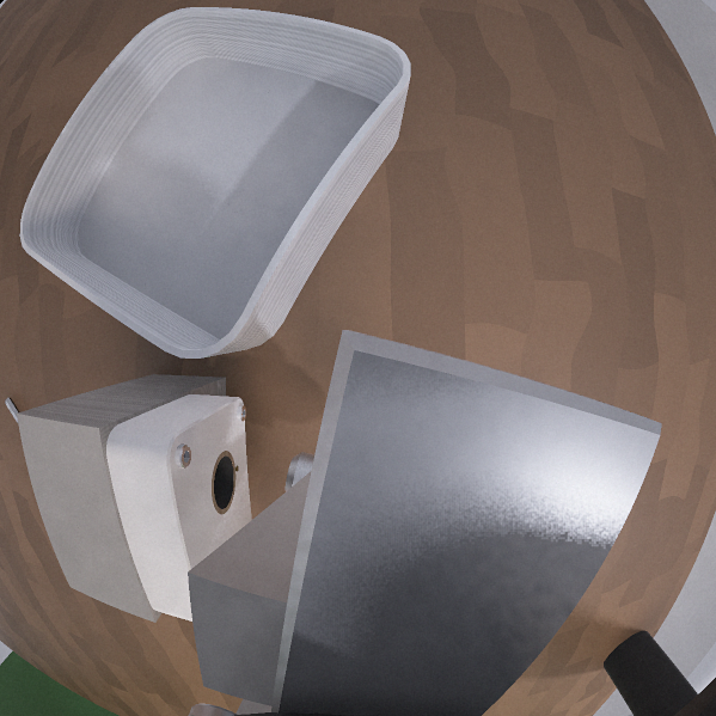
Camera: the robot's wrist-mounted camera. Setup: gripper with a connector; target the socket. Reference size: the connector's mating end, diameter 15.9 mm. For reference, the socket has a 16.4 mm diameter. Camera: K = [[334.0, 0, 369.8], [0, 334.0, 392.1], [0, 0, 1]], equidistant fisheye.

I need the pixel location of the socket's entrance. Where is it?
(224, 482)
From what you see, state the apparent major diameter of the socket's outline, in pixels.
53 px
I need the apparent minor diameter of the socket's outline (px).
20 px
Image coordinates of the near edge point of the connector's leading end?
(287, 473)
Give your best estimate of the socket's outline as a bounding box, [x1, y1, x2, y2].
[213, 456, 233, 508]
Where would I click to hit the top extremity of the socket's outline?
(226, 456)
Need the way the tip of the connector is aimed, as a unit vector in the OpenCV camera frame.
[-0.97, -0.23, -0.06]
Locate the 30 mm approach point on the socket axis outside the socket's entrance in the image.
(321, 492)
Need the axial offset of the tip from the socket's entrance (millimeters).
18.9 mm
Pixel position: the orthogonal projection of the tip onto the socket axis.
(283, 489)
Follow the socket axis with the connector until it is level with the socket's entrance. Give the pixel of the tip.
(234, 468)
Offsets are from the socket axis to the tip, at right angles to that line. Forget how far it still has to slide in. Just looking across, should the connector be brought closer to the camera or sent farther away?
closer
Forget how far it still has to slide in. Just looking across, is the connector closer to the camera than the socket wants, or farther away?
farther away
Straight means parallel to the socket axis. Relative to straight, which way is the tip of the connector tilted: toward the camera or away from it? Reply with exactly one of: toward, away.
toward
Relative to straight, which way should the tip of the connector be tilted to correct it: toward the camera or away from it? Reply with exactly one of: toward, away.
away
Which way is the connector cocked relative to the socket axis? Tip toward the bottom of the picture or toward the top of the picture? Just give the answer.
Up
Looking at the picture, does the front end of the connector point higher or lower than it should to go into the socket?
higher
